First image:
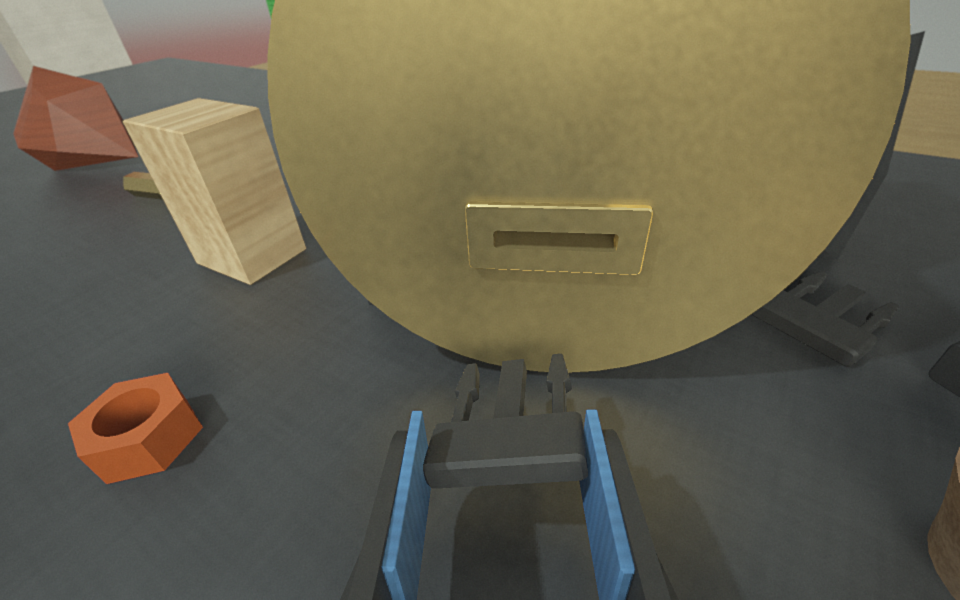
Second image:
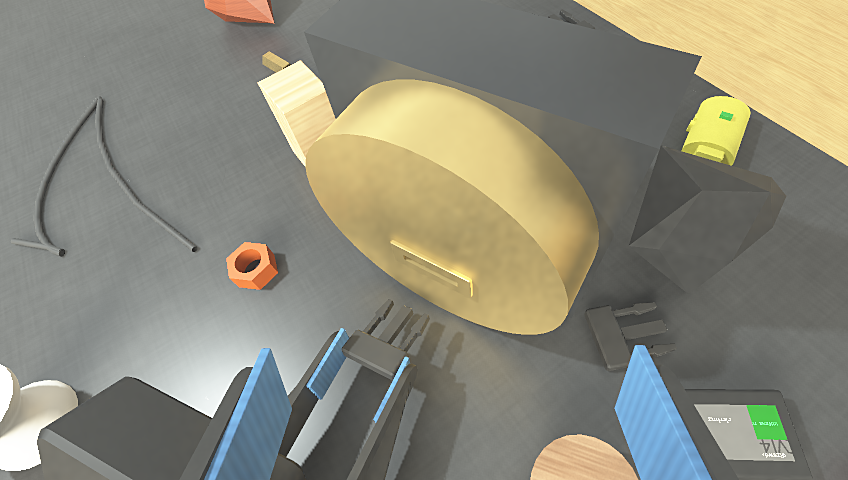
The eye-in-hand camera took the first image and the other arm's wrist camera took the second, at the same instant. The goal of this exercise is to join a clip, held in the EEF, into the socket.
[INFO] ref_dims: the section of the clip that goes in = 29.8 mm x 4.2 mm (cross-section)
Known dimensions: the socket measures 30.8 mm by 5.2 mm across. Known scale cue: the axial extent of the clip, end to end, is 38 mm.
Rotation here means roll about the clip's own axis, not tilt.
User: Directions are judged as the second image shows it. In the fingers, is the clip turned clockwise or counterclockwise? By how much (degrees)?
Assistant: 11 degrees counterclockwise
